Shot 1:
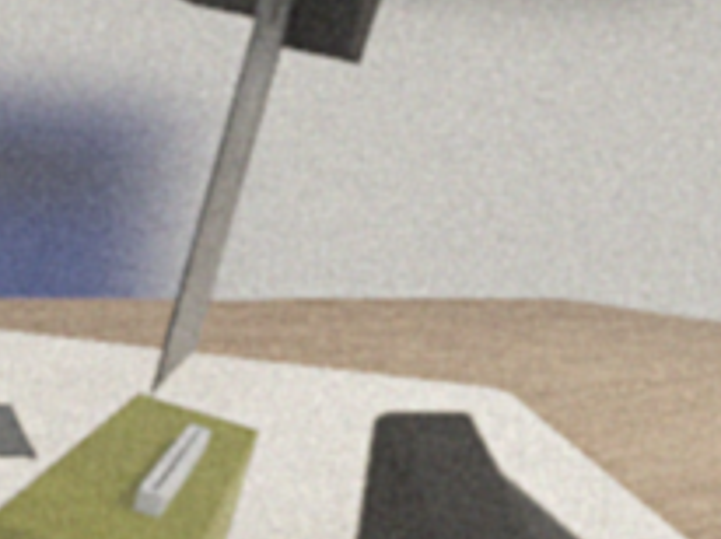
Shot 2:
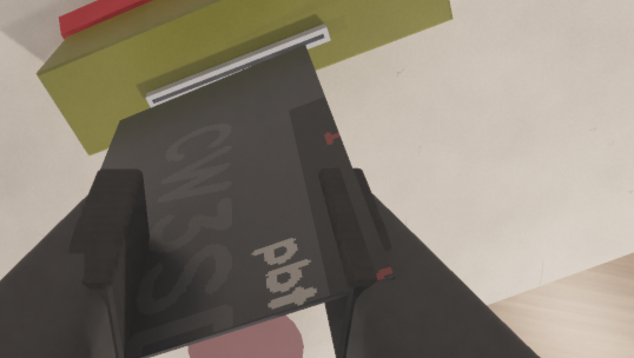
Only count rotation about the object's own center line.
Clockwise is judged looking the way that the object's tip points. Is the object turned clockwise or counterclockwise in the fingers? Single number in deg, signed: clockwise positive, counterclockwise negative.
-23
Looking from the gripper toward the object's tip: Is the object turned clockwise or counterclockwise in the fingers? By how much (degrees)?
Counterclockwise, 23°
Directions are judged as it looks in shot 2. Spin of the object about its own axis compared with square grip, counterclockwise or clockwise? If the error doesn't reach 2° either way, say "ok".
Counterclockwise
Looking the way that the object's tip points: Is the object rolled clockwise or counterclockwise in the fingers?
Counterclockwise
